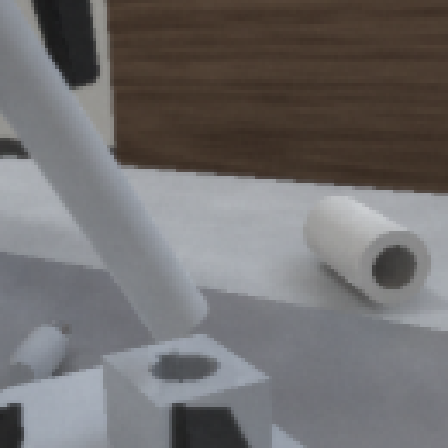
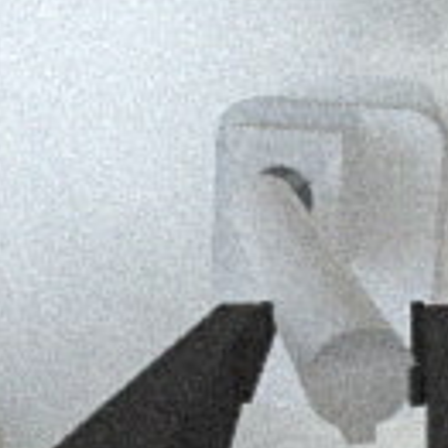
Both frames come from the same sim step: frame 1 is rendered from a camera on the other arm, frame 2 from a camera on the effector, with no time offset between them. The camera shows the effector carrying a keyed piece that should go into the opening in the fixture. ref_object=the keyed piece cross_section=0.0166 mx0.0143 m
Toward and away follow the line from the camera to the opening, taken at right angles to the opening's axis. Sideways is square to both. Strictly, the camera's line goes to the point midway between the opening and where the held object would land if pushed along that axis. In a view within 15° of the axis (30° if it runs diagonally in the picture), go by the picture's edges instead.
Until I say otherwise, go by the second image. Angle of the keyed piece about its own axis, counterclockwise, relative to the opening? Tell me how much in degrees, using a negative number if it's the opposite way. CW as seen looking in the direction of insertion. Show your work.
Across its tip, its midline runs from (231, 209) to (296, 205)
Matched to the opening, that would run from (231, 207) to (296, 207)
So it's rolled about 3° counterclockwise
Final answer: 3

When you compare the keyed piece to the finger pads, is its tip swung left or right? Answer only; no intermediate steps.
left

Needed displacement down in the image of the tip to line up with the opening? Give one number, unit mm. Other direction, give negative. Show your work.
Tip at (263, 207), opening at (280, 200)
Gap along the axis ≈ 11.2 mm
Pushed straight in, it lands at (280, 200)
Its miss has a component of 0.3 px down in the image
Scale that way ≈ 4.42 px/mm
Offset = 0.3 / 4.42 = 0.1 mm
Final answer: -0.1

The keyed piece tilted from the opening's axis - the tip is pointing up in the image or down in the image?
up

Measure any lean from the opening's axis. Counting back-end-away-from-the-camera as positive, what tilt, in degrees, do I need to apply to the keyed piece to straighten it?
24 degrees
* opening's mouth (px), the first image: (183, 366)
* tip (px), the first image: (180, 321)
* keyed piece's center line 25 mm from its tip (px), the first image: (122, 233)
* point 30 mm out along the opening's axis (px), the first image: (177, 240)
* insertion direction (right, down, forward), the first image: [0.04, 0.95, 0.31]
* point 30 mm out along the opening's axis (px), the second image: (230, 220)
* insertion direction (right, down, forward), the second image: [0.16, -0.11, 0.98]
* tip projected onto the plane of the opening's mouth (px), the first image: (182, 366)
